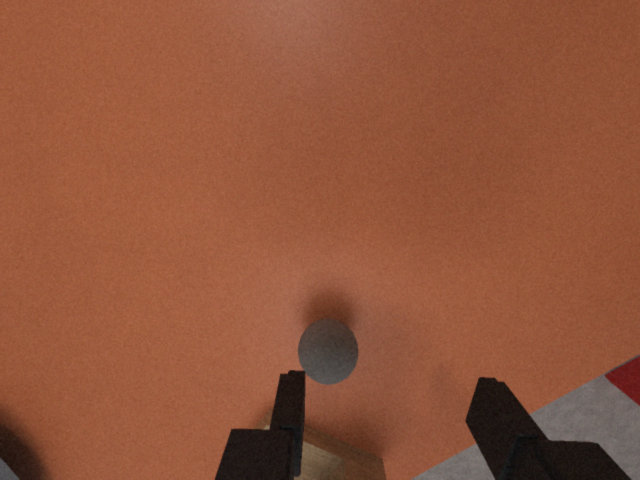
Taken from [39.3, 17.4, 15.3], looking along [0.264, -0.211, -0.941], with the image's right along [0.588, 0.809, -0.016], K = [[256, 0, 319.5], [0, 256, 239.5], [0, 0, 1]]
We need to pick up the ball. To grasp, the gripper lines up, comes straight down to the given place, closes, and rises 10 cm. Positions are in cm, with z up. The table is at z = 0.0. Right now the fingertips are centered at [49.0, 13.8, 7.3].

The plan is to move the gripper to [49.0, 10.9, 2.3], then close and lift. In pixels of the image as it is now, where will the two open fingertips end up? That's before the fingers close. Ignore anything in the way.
[275, 341] and [386, 345]

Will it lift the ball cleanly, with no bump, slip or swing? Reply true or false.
true

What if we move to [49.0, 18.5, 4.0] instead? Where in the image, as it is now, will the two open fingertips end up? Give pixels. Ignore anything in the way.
[383, 295] and [521, 300]

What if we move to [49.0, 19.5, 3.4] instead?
[398, 279] and [533, 284]

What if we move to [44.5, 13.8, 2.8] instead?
[261, 269] and [391, 274]

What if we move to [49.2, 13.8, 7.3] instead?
[308, 396] and [472, 402]

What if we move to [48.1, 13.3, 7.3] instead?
[283, 385] and [451, 391]

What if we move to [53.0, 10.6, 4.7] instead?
[307, 419] and [427, 423]
